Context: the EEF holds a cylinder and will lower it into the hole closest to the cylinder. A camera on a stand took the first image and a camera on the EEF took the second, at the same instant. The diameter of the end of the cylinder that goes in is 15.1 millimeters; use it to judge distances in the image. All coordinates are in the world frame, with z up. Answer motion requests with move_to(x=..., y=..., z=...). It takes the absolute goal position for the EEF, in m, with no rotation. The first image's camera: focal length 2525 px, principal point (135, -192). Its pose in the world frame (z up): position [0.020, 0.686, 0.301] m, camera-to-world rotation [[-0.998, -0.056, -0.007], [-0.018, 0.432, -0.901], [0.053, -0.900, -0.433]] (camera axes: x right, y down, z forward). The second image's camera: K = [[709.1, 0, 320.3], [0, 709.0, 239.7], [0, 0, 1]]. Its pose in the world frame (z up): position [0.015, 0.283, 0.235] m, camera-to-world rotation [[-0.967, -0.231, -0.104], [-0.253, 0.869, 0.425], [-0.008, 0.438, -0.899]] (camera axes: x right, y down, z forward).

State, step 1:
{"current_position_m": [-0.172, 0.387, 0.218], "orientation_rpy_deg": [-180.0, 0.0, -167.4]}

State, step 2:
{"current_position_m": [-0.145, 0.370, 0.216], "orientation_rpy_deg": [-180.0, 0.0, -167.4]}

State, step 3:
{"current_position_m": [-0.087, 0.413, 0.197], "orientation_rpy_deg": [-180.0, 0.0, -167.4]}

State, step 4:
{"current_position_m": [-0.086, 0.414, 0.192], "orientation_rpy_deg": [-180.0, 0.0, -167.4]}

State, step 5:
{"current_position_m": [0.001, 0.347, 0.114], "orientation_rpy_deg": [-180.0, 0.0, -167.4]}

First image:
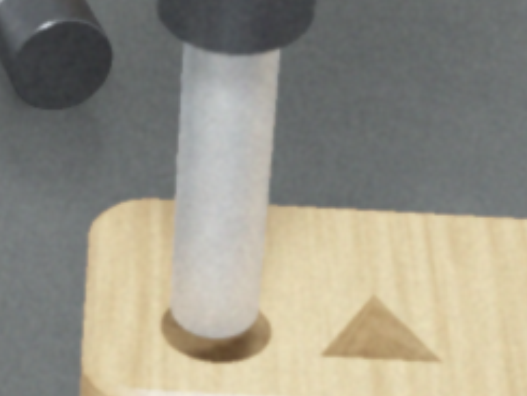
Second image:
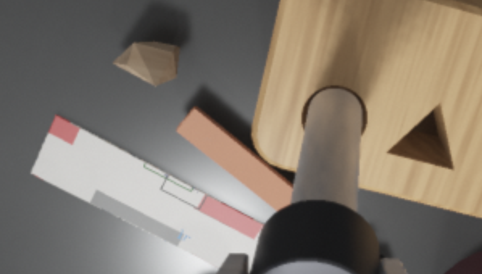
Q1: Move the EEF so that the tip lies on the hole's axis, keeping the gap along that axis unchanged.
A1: move_to(x=0.001, y=0.349, z=0.114)

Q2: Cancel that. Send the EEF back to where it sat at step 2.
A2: move_to(x=-0.145, y=0.370, z=0.216)

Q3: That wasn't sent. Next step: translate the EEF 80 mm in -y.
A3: move_to(x=0.001, y=0.267, z=0.114)
